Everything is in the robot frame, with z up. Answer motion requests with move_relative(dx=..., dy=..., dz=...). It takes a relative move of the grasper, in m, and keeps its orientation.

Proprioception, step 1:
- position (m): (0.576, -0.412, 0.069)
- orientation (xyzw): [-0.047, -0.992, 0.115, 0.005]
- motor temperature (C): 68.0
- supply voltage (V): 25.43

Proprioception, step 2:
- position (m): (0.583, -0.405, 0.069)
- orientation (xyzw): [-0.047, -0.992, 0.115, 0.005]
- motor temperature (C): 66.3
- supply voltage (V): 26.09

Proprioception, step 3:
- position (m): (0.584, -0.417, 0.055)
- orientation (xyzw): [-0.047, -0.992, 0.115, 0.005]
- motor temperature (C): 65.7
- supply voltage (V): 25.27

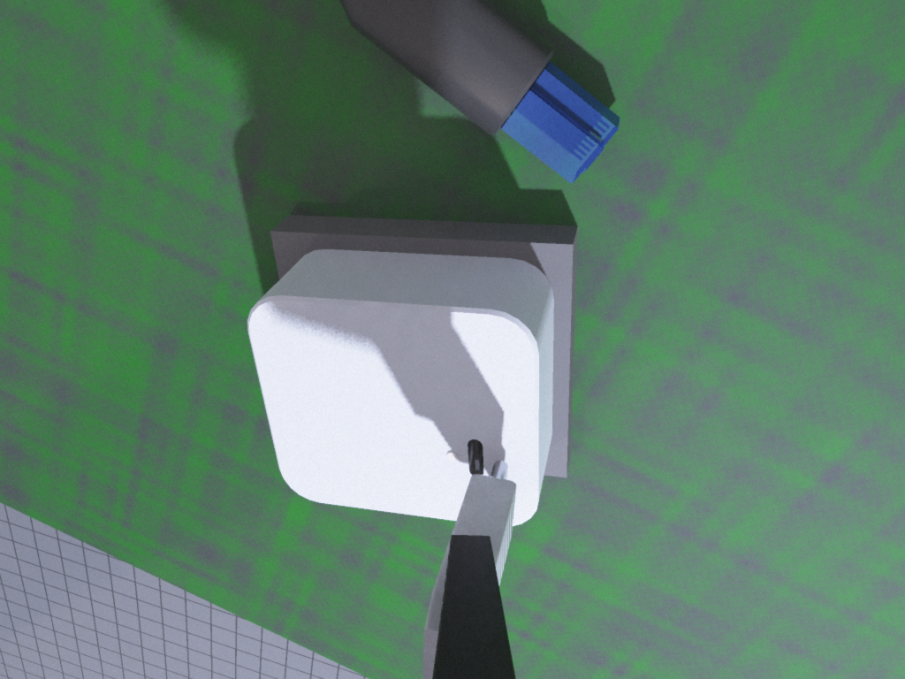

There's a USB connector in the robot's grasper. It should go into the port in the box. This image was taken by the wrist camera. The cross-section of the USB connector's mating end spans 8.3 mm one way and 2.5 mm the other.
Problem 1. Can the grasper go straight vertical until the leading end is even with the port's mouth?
move_relative(dx=0.000, dy=0.000, dz=-0.002)
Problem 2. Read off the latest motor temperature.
65.7 C
